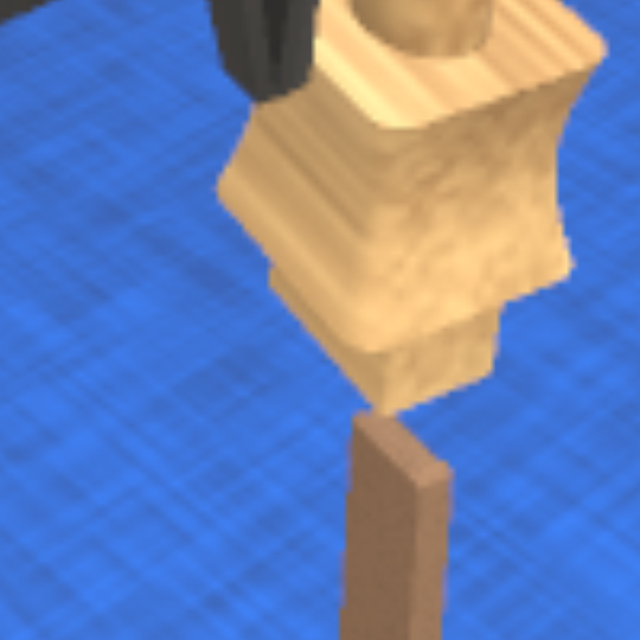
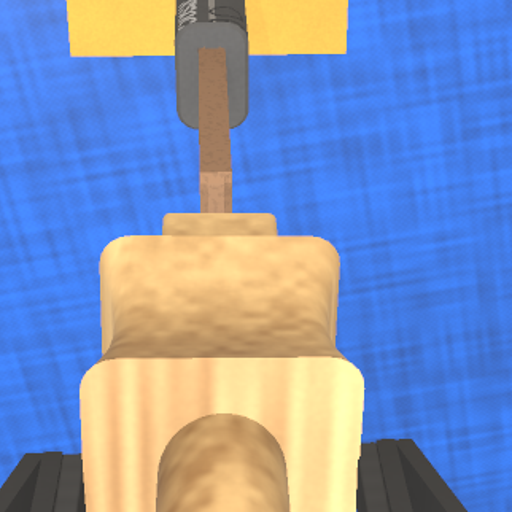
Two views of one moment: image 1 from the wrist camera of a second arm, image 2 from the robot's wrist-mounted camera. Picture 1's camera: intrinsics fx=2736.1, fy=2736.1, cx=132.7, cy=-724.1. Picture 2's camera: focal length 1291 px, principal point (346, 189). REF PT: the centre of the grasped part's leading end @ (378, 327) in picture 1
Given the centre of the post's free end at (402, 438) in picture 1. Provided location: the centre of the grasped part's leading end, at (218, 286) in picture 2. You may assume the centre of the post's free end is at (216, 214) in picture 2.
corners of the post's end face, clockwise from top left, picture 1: (353, 411), (384, 398), (451, 464), (420, 479)
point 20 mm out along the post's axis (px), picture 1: (413, 263)
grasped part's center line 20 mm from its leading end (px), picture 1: (399, 159)
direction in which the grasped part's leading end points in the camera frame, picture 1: [-0.07, 0.93, 0.36]
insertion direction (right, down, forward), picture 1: [-0.02, 0.95, 0.31]
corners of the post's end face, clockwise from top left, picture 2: (200, 177), (231, 176), (231, 249), (202, 250)
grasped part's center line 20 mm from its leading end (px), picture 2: (220, 378)
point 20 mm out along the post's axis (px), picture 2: (219, 304)
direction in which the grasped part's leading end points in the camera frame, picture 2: [-0.10, -0.42, 0.90]
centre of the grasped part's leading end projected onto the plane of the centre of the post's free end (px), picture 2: (217, 244)
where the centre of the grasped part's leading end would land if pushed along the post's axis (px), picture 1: (373, 410)
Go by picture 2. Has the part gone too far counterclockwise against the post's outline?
No
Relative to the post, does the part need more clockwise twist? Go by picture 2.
No.
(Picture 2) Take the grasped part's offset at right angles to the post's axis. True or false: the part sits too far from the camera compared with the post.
True
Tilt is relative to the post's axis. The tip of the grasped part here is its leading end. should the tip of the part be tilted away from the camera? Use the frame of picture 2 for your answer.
no
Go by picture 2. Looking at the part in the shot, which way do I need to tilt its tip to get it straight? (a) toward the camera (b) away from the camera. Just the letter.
a
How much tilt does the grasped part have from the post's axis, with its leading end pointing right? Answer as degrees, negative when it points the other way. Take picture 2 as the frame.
0
